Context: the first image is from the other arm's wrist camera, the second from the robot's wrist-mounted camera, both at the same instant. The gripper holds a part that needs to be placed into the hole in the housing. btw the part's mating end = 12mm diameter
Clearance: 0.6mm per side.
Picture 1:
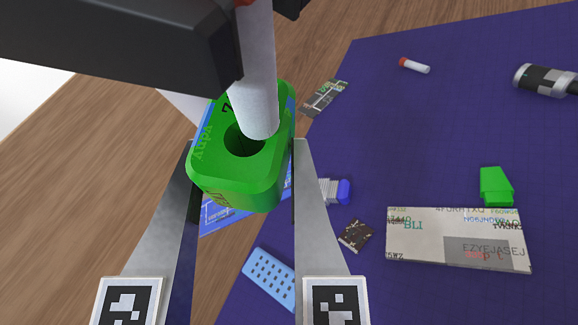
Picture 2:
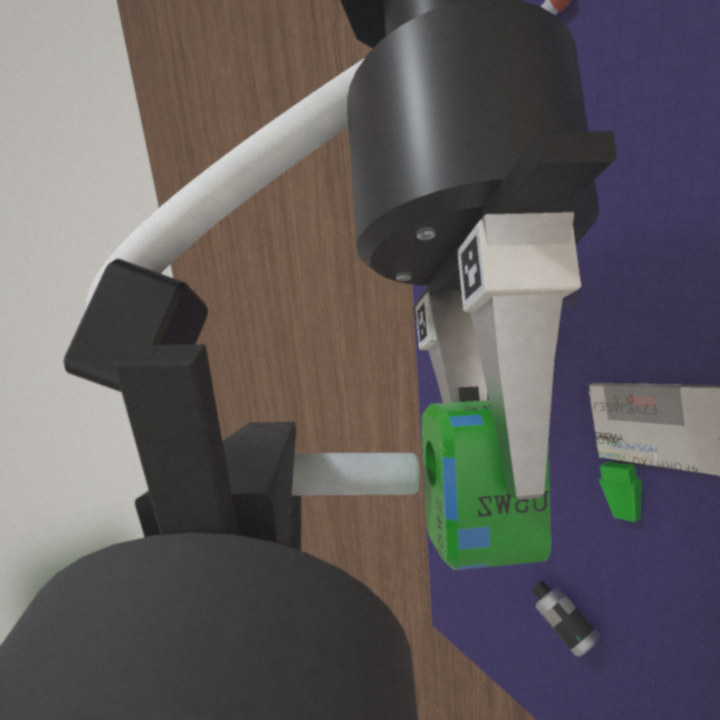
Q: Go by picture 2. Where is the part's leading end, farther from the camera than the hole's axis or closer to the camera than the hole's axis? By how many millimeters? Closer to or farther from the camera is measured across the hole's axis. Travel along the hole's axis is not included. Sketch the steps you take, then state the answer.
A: Picture 2: tip at x=415, y=473, hole at x=430, y=463
Picture 1: tip at x=259, y=123, hole at x=245, y=137
Let g be the gap along the axis, d the offset away from picture 2's camera, and s the offset downward in picture 2
s ≈ 2.4 mm
In picture 2 it looks 4.6 mm out along the axis: 0.98 g + 0.22 d = 4.6
In picture 1 it looks 5.4 mm across the axis (right is positive): 0.97 d + 0.25 s = 5.4
Solving: g = 3.6 mm, d = 4.9 mm
Answer: Farther, 4.9 mm
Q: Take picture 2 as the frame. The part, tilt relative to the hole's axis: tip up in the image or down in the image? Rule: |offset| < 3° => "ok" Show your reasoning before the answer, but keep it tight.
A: Tip at x=415, y=473
30 mm back along its center line: x=314, y=474
If it were straight, that would be at x=314, y=481
The difference has a component of 7.3 px up in the image
At about 3.52 px/mm, that's 7.3 / 3.52 = 2.1 mm
Its back end leans asin(2.1 / 30) = 4° that way, so its tip points down in the image
Answer: Down
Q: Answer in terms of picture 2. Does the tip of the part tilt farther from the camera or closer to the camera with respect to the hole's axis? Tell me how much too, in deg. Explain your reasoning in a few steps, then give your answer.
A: If it were straight, the part would be seen about 79° from end-on
It's seen about 80° from end-on
Its back end leans 80 - 79 = 1° farther from the camera, so its tip points closer to the camera
Answer: Closer, 1°
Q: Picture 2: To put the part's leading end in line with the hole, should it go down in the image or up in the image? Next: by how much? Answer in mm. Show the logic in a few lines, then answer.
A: Tip at x=415, y=473, hole at x=430, y=463
Gap along the axis ≈ 3.6 mm
Pushed straight in, it lands at x=427, y=472
Its miss has a component of 8.3 px down in the image
Scale that way ≈ 3.5 px/mm
Offset = 8.3 / 3.5 = 2.4 mm
Answer: Up, 2.4 mm
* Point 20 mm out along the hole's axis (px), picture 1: x=231, y=96
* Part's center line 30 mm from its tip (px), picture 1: x=243, y=48
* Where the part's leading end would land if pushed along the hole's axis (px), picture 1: x=261, y=129
